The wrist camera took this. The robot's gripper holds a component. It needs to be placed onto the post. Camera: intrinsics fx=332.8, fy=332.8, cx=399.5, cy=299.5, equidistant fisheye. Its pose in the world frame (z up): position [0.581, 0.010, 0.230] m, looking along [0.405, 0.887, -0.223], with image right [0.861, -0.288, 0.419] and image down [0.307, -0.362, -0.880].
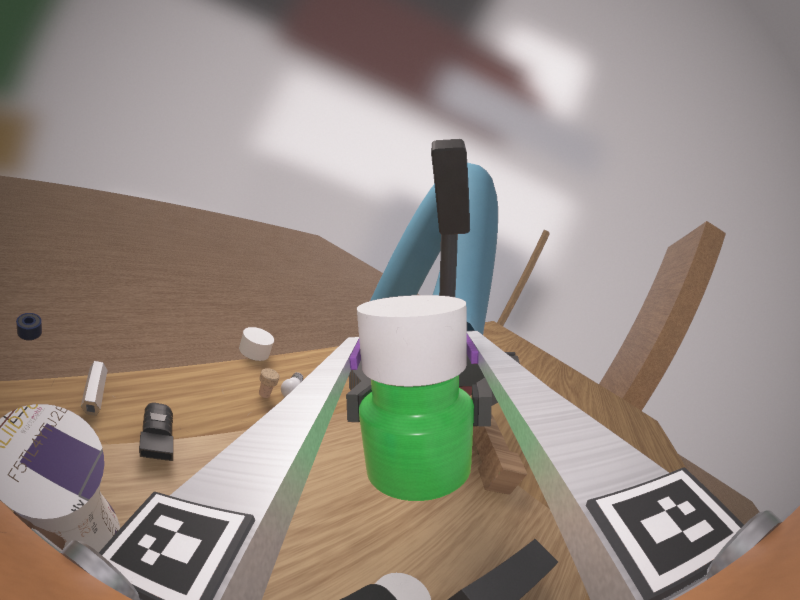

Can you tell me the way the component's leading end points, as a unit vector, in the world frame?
[0.42, -0.22, -0.88]

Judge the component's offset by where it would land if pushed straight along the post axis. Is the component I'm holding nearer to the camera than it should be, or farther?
It's nearer than it should be.

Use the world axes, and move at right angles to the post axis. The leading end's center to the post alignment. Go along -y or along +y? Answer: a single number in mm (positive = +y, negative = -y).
2.2

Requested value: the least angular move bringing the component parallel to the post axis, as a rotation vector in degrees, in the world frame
[0, 0, 0]

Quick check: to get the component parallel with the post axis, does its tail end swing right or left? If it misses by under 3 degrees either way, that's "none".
none
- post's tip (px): (414, 369)
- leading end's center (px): (414, 364)
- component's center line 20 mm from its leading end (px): (411, 306)
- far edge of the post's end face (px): (413, 355)
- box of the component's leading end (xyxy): [362, 348, 466, 386]
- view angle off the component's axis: 69 degrees
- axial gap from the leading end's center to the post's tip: 2.7 mm
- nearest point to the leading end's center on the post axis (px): (414, 362)
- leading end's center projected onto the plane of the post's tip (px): (414, 372)
